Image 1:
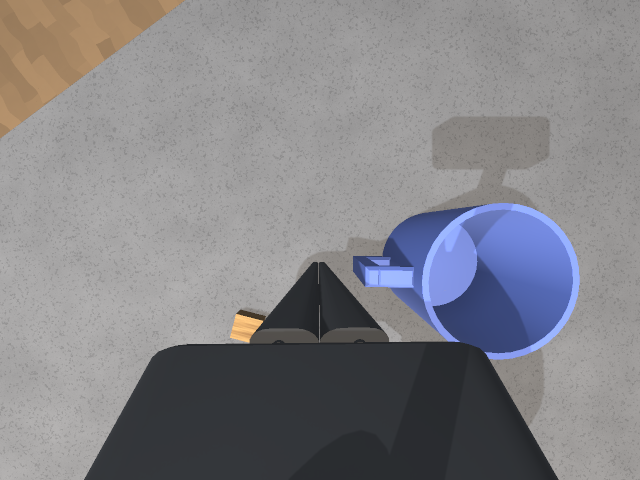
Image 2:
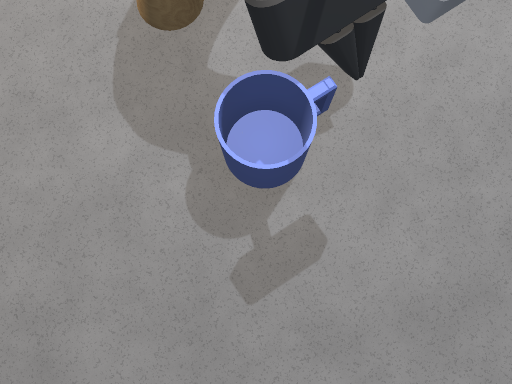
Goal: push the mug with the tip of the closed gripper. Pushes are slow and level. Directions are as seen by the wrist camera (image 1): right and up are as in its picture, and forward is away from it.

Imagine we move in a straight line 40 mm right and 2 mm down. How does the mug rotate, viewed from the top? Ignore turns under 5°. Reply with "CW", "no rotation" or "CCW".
no rotation

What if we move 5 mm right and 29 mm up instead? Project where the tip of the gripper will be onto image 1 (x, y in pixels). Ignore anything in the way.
[325, 227]

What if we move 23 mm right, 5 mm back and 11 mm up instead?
[355, 255]

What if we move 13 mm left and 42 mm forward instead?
[303, 265]

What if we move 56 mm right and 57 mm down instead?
[403, 358]

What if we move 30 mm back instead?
[318, 278]

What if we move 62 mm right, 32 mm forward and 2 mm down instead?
[398, 269]

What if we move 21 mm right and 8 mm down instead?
[351, 283]
